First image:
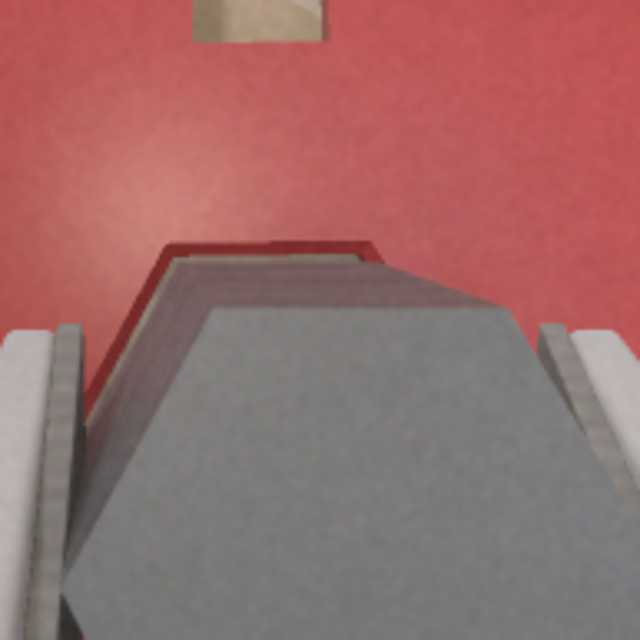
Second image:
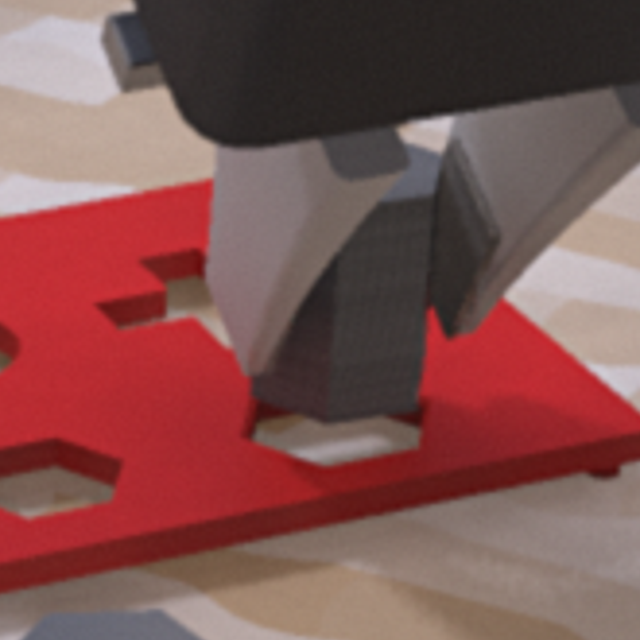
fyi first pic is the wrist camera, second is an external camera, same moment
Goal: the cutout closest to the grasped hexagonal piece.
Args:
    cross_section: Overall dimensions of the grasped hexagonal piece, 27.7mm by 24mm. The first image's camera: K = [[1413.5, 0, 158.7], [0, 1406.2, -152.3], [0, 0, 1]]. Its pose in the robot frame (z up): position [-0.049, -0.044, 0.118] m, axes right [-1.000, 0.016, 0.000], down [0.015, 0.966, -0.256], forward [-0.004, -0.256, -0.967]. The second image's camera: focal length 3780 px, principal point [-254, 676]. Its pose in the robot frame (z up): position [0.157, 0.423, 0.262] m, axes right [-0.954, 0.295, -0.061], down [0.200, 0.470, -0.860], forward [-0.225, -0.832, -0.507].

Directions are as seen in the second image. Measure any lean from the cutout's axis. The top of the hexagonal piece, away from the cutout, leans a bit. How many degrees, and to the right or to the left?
2° to the right
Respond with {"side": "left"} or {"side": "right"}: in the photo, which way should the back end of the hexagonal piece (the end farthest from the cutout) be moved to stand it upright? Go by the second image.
{"side": "left"}
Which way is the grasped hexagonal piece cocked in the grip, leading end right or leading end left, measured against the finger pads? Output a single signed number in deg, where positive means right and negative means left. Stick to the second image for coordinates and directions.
-2
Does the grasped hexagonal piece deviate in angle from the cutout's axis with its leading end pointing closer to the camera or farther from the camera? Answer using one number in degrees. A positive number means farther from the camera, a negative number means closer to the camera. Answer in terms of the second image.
+1
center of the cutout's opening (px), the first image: [274, 431]
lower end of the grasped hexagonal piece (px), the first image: [281, 443]
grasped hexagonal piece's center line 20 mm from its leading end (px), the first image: [324, 512]
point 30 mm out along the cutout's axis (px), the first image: [320, 514]
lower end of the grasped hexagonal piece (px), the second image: [337, 381]
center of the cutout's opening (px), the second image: [336, 417]
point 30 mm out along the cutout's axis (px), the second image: [340, 229]
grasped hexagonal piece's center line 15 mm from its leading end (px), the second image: [343, 288]
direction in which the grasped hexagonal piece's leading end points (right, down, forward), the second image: [0.02, 0.85, 0.53]
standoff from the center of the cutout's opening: 5.9 mm
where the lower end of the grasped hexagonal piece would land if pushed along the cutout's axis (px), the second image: [336, 417]
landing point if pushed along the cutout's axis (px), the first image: [274, 430]
